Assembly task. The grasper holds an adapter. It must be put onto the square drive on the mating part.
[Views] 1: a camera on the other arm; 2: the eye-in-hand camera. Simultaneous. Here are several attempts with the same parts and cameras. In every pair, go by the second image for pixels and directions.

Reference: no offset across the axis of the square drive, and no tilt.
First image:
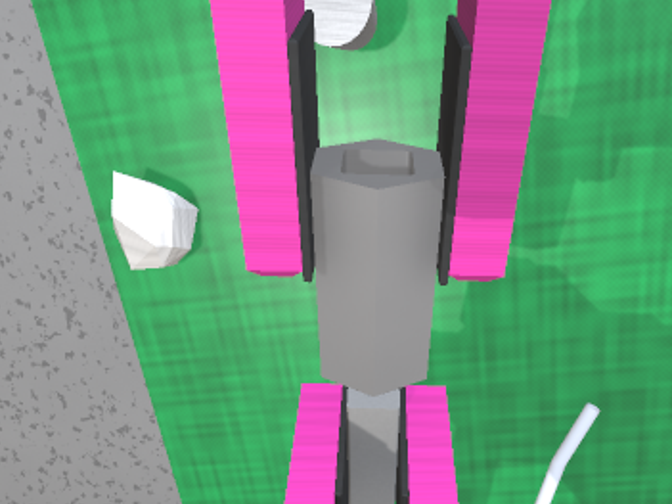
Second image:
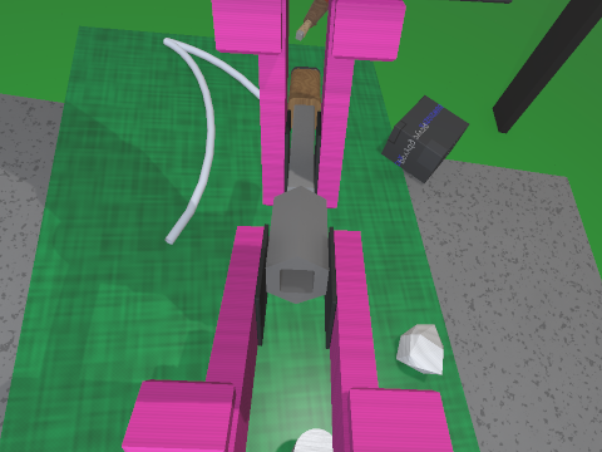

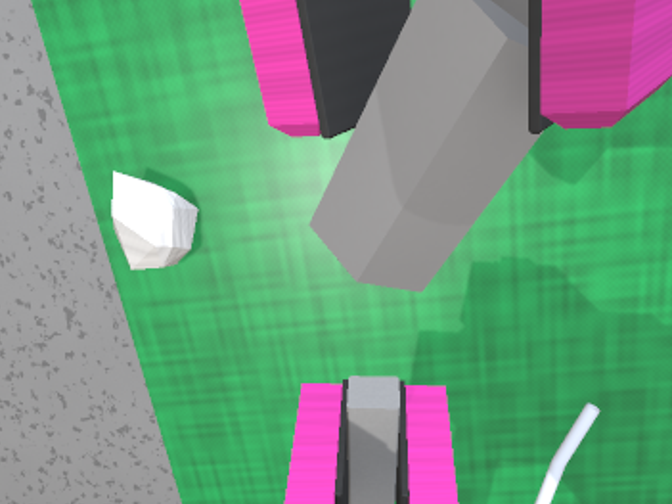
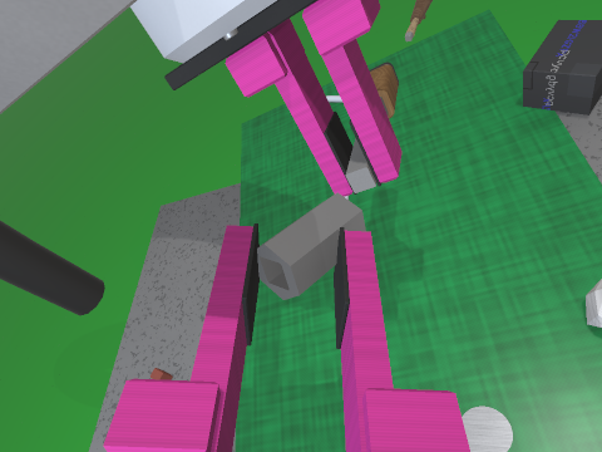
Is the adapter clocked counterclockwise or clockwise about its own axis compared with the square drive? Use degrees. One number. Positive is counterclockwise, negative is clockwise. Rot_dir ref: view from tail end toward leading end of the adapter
-12
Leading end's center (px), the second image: (344, 219)

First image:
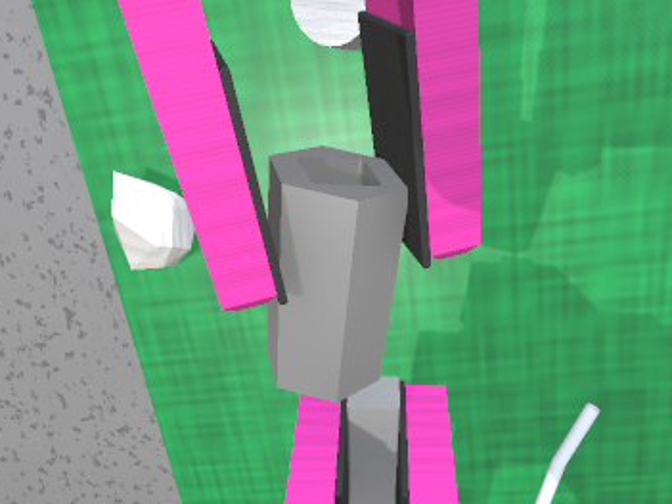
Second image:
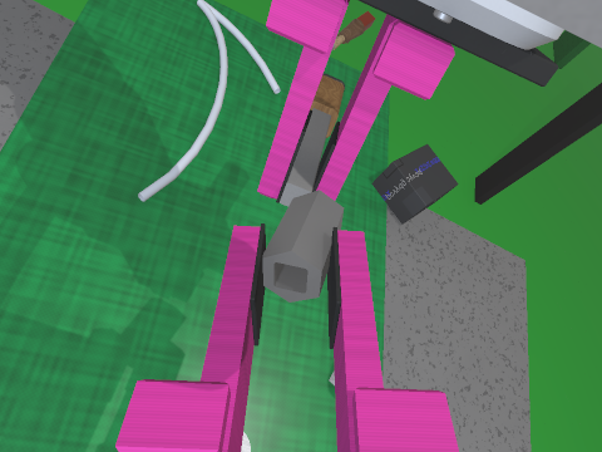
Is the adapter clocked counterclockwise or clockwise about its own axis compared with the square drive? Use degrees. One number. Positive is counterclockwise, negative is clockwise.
17
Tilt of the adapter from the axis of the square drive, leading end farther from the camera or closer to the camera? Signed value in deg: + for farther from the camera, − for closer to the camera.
1
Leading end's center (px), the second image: (317, 215)

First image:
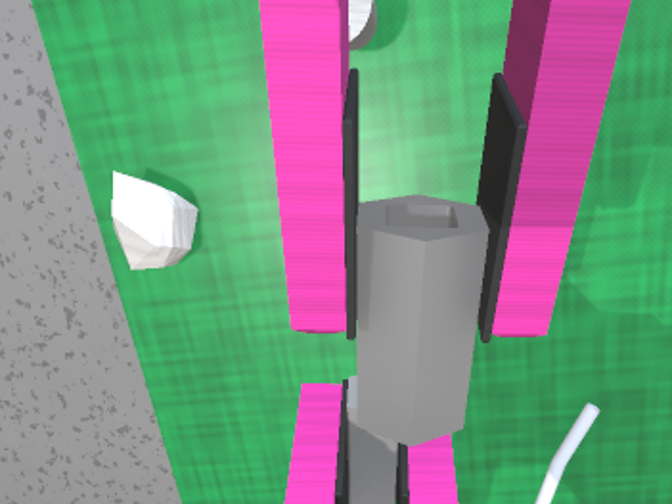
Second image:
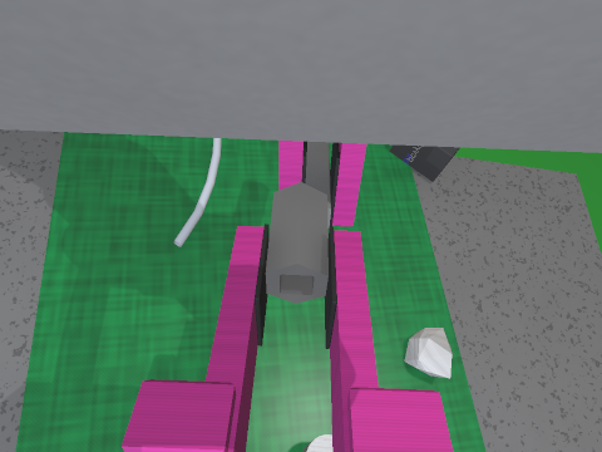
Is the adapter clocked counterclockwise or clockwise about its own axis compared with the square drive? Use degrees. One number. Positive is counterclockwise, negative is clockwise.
0
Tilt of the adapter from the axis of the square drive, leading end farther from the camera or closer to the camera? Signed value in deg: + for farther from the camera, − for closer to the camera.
-5
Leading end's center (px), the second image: (300, 204)

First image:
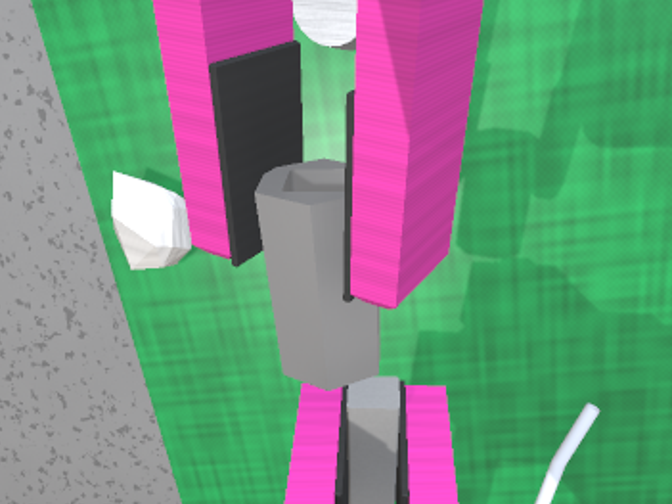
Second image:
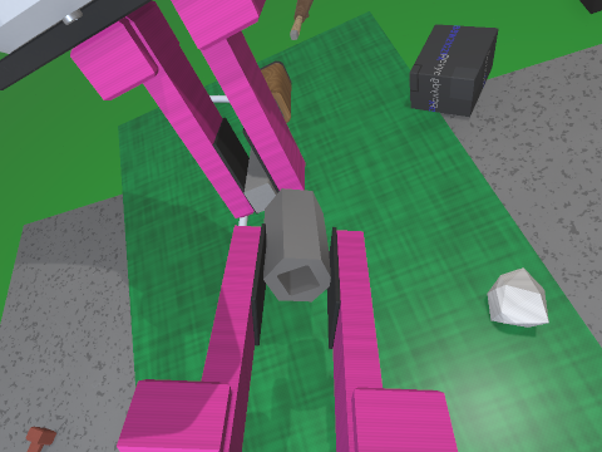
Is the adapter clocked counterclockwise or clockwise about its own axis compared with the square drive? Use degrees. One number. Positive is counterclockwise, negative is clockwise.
-2
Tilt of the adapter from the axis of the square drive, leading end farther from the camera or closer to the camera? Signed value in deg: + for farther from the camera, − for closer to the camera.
1
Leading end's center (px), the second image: (294, 210)

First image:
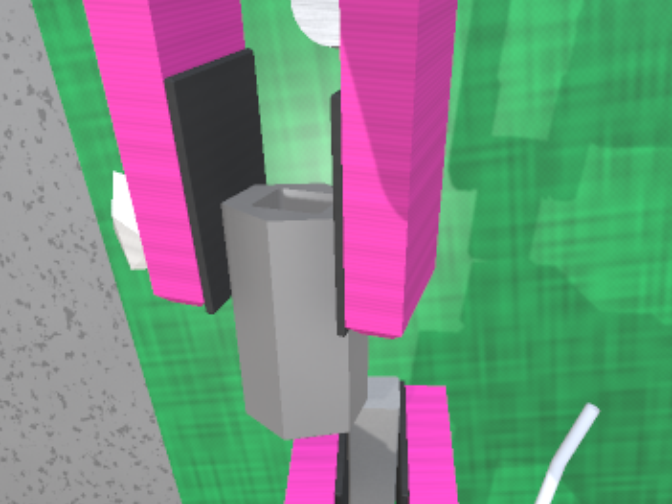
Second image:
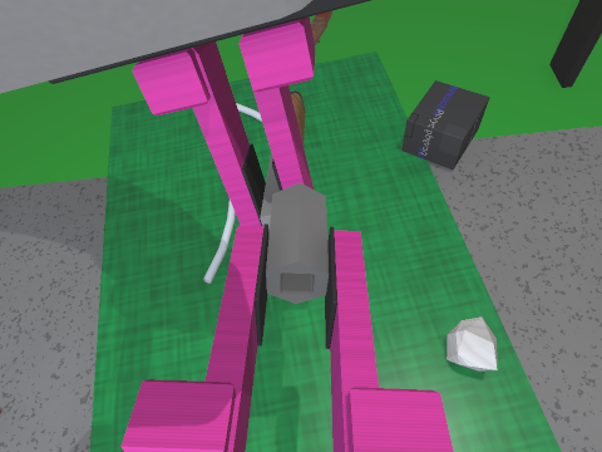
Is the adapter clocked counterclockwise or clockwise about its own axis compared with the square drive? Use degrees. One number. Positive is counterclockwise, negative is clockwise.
-16
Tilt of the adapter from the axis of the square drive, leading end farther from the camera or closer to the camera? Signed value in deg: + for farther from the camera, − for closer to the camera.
-6
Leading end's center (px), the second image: (298, 206)
